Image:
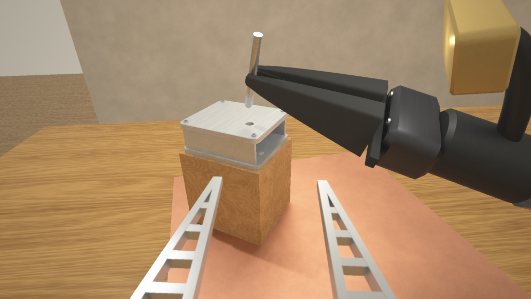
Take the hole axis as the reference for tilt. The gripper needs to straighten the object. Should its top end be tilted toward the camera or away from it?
away
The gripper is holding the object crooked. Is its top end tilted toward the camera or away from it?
toward
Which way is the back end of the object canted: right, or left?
It's canted right.
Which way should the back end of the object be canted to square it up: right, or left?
It should be canted left.
